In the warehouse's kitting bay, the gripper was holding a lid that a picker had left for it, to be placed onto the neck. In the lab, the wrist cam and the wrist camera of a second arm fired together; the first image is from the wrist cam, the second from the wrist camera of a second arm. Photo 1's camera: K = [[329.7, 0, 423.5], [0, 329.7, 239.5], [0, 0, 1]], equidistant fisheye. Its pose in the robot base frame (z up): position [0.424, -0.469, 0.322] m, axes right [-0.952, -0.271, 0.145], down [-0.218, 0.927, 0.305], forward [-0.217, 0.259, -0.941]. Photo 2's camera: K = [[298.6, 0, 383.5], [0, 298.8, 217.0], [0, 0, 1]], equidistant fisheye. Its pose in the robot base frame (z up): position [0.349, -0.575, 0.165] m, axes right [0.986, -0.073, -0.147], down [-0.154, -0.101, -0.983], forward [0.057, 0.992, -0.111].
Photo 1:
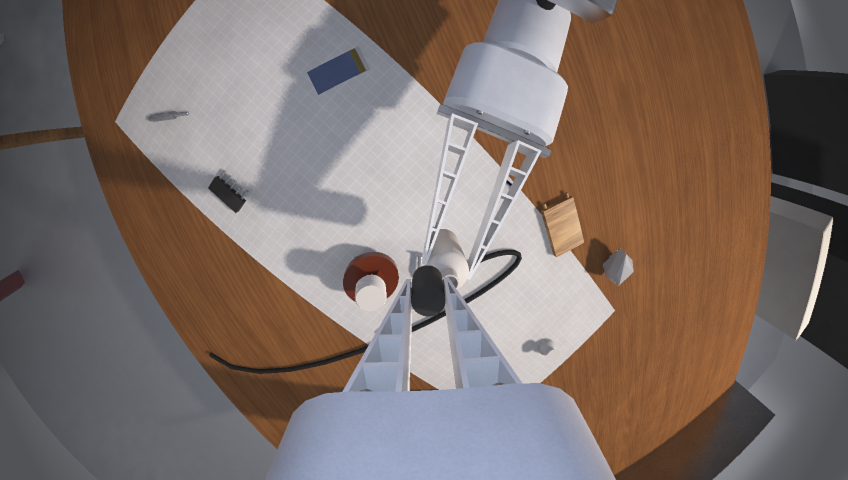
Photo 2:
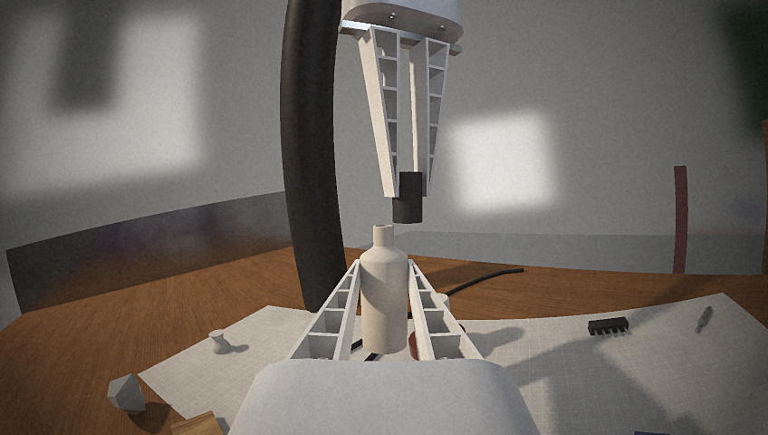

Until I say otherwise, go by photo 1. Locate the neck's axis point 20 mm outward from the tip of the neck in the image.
[452, 298]
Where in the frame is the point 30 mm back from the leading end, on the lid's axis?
[428, 301]
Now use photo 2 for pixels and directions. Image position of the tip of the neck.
[383, 225]
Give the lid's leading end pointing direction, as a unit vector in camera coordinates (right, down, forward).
[0.01, 1.00, 0.09]
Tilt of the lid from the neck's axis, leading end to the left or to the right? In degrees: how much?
0.0 degrees
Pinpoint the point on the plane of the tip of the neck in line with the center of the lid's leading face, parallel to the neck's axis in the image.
[407, 225]
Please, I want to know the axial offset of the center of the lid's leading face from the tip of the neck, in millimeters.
2 mm
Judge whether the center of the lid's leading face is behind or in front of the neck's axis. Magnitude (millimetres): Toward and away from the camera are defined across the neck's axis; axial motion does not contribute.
behind, 1 mm
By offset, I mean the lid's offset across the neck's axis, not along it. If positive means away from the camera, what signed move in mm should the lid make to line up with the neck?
-1 mm
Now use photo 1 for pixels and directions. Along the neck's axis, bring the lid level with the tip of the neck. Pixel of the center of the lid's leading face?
[427, 277]
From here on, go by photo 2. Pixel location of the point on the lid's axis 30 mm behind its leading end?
[407, 172]
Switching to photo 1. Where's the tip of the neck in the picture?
[449, 283]
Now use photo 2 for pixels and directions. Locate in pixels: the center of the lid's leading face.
[407, 222]
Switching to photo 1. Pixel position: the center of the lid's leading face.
[427, 279]
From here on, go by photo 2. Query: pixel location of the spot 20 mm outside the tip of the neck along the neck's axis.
[383, 192]
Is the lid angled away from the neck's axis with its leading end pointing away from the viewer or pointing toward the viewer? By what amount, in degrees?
0.0 degrees
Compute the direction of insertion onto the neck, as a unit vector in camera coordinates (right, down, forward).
[0.01, 1.00, 0.09]
